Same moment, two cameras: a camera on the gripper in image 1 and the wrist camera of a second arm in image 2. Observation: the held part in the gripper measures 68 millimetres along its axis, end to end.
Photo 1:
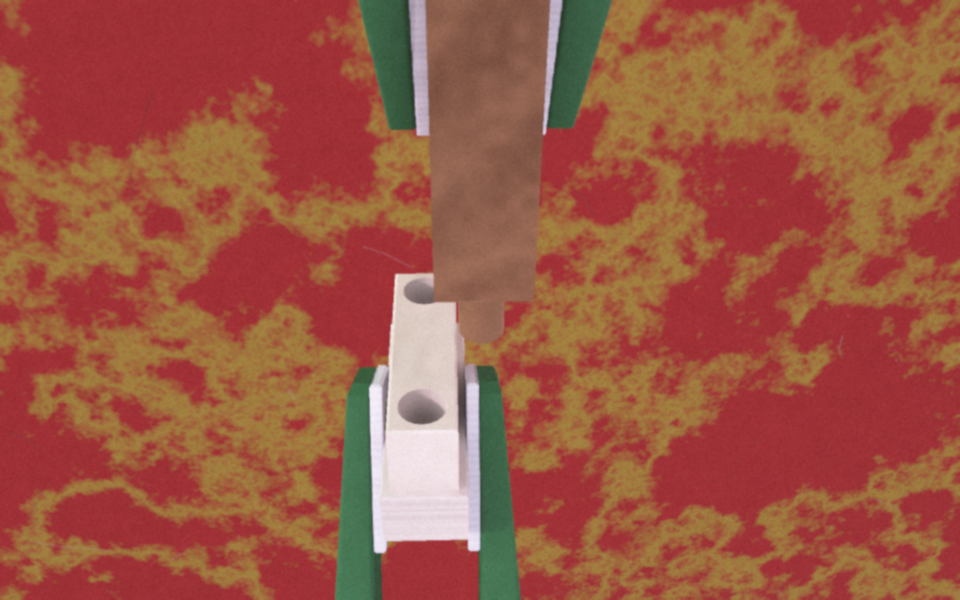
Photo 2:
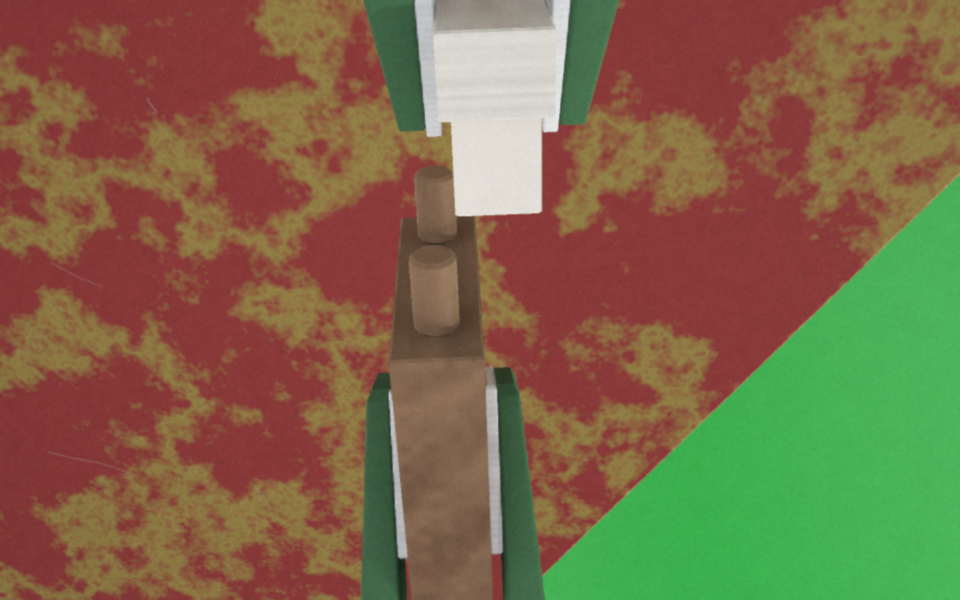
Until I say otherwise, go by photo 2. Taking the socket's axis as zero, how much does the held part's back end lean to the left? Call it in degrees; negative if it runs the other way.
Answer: 0
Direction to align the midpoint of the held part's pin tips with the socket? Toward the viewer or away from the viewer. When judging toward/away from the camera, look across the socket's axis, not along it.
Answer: Toward
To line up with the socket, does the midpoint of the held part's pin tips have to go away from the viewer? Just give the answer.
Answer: No
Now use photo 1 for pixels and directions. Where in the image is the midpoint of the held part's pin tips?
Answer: (478, 274)
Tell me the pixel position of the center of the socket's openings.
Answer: (423, 344)
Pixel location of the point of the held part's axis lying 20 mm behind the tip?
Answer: (479, 167)
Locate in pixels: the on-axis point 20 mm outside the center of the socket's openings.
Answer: (420, 245)
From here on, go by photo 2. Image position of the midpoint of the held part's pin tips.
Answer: (433, 209)
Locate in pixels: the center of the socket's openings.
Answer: (491, 155)
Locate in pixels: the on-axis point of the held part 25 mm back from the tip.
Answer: (441, 344)
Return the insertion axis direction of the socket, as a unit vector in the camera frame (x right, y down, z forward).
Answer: [-0.03, -0.85, -0.52]
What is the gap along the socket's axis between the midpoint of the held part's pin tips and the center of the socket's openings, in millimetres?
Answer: 10.7
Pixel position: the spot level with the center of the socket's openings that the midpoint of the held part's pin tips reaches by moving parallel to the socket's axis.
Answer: (429, 144)
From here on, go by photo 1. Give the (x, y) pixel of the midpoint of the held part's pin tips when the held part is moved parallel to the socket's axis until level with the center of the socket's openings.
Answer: (477, 324)
